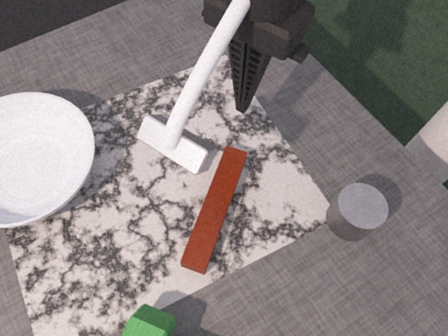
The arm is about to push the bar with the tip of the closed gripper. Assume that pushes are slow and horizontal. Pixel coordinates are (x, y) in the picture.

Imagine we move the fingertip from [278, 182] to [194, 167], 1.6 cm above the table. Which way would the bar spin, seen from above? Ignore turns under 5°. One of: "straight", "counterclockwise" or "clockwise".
counterclockwise
